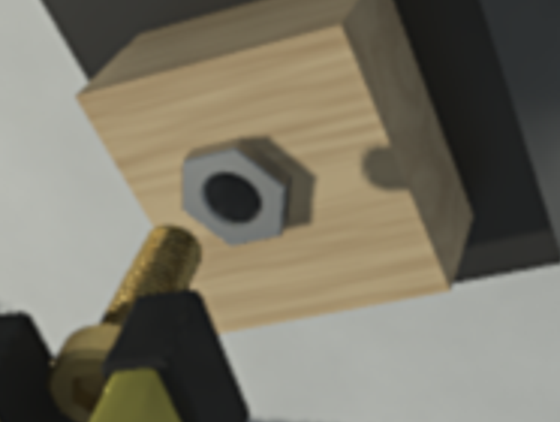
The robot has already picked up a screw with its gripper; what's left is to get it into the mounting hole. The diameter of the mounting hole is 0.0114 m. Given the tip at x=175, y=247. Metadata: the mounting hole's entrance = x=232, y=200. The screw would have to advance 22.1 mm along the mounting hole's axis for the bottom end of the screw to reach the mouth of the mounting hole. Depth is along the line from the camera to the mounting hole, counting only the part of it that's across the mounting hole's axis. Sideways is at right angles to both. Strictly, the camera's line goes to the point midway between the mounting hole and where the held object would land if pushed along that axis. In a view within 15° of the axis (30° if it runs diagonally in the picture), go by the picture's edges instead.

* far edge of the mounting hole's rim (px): x=219, y=218
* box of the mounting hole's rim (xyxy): [203, 174, 261, 225]
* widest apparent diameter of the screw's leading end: 58 px
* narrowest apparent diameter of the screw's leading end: 44 px
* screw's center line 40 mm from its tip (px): x=103, y=389
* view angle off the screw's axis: 35°
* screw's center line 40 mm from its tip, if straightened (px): x=72, y=396
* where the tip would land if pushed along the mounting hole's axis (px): x=218, y=184
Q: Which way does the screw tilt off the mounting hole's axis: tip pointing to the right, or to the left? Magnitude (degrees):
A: left, 4°
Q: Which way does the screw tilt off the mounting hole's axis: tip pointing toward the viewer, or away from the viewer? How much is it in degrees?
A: away, 6°
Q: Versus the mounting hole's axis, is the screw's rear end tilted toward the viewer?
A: yes
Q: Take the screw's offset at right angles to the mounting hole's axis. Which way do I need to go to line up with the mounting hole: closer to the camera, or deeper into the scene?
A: Deeper into the scene.
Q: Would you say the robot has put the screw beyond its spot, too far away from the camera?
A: No
